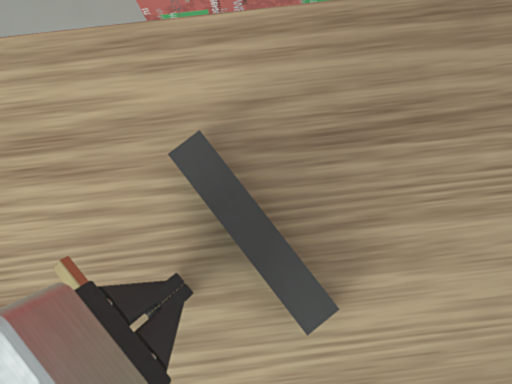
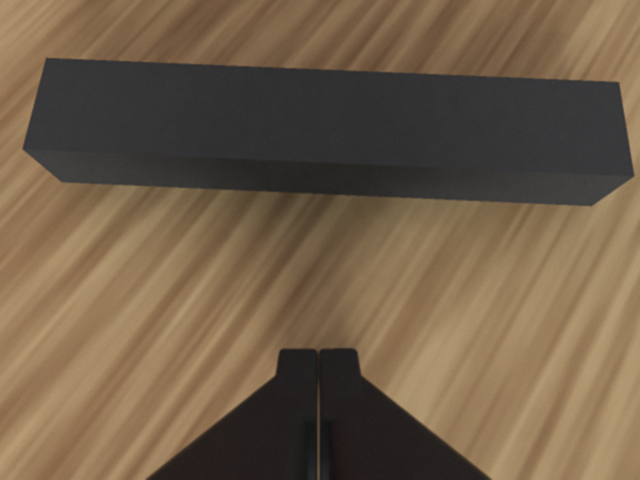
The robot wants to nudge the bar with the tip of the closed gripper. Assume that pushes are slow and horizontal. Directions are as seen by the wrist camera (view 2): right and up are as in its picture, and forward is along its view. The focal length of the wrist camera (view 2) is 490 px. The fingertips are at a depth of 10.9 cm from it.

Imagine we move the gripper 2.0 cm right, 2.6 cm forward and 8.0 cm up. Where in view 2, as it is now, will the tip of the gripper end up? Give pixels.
(391, 60)

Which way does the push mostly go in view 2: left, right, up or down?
up

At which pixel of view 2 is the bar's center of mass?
(327, 134)

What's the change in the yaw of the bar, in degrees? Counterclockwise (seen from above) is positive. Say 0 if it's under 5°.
30

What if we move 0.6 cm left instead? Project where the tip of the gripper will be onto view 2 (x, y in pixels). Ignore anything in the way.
(290, 378)

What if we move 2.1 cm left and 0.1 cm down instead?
(222, 381)

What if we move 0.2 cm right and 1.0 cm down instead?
(329, 423)
